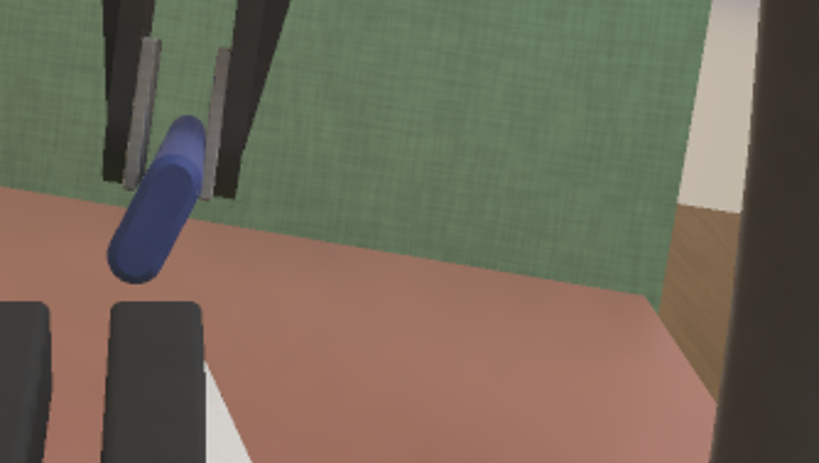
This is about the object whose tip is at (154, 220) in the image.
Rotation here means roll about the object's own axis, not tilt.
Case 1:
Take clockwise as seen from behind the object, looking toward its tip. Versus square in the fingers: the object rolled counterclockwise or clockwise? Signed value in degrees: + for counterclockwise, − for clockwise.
20

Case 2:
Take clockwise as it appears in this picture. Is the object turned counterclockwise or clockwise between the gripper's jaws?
Clockwise

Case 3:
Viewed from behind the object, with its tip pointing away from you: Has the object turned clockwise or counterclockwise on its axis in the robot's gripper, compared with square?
Counterclockwise
